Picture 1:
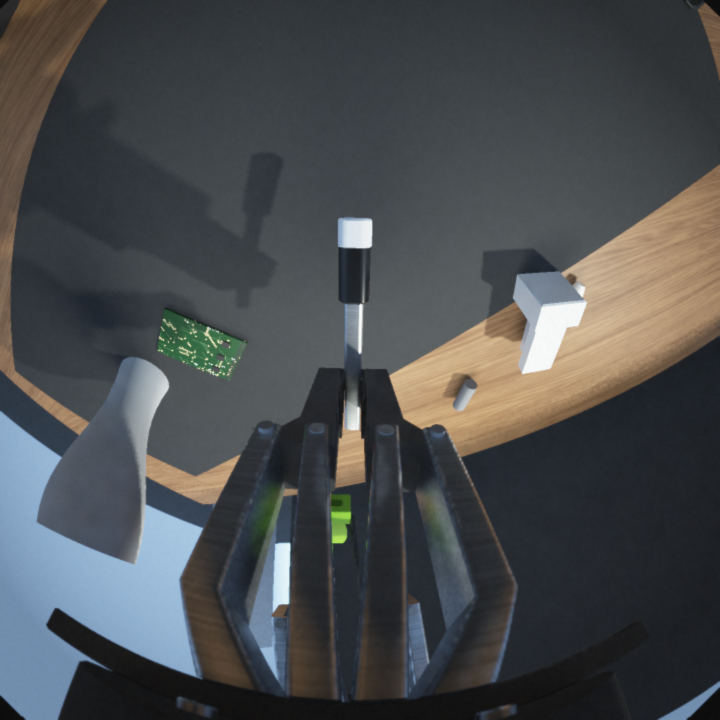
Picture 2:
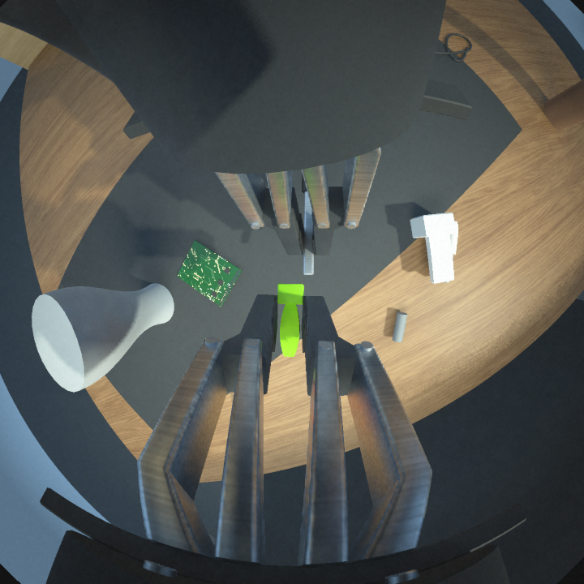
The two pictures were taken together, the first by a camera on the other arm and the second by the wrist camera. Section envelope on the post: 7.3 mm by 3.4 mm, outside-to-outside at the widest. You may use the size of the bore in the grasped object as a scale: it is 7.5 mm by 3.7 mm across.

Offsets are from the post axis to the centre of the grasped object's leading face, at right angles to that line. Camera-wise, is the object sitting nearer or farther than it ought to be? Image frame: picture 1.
nearer
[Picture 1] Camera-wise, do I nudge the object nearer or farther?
farther
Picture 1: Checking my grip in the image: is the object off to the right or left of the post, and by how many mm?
Left, 8.3 mm
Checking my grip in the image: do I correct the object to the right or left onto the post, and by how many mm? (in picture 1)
Right, 8.3 mm
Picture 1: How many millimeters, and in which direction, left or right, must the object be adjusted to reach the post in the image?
8.3 mm, right
